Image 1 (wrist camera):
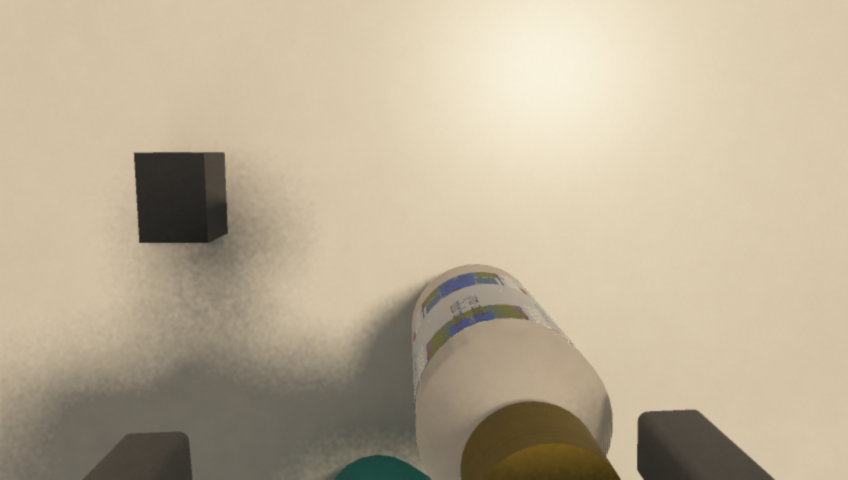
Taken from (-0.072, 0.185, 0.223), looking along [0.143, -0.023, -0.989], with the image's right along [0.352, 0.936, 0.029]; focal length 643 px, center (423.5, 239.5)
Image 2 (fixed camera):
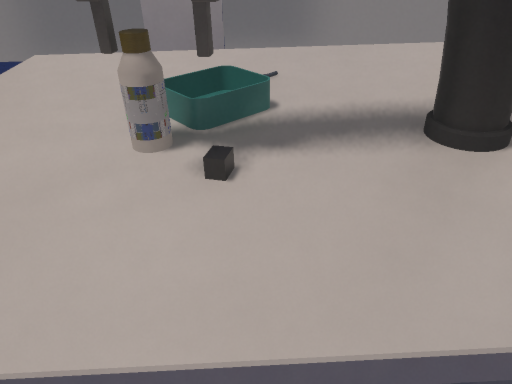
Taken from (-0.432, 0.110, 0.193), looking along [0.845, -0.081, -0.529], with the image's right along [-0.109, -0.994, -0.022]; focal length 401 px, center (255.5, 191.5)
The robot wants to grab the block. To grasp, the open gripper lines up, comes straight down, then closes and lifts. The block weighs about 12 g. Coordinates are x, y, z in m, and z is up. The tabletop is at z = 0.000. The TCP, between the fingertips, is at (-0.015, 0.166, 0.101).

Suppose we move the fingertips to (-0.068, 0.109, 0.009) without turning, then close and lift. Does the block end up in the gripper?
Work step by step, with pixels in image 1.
Open fingertips: (60, 244) and (329, 235)
Their height above the table: 0.009 m
Way in: clear.
The fingers overlap it by 0.014 m from their tips.
Width at the pads: 0.020 m
Once gripped, the pads press on it head-on.
Weight: about 12 g
Center of mass: (183, 195), 0.013 m horizontally from the middle of where it's gripped
The pads can hold that.
Answer: Yes.
